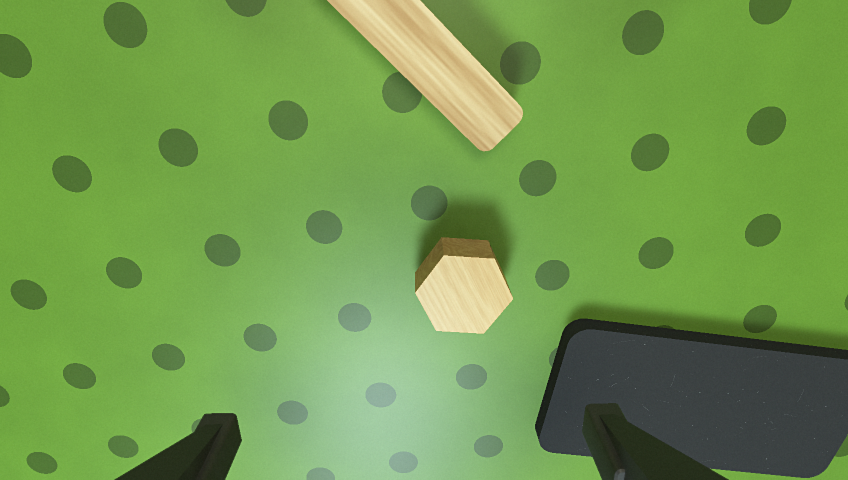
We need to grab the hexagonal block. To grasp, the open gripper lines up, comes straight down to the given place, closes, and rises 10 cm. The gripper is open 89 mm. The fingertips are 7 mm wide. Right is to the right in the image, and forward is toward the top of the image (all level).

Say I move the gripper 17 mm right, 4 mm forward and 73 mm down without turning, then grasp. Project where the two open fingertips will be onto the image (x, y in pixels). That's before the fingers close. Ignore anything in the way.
[343, 282] and [568, 277]

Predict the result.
The fingers miss it, and close on air.

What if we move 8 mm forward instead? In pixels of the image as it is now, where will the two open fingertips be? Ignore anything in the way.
[235, 402] and [586, 393]

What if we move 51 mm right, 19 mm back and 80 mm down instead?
[429, 321] and [638, 316]

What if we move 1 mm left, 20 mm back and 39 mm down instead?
[282, 388] and [537, 382]

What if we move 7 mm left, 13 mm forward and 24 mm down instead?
[236, 331] and [539, 324]

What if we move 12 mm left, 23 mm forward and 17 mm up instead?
[141, 402] and [566, 391]

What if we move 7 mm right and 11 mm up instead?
[252, 460] and [624, 450]
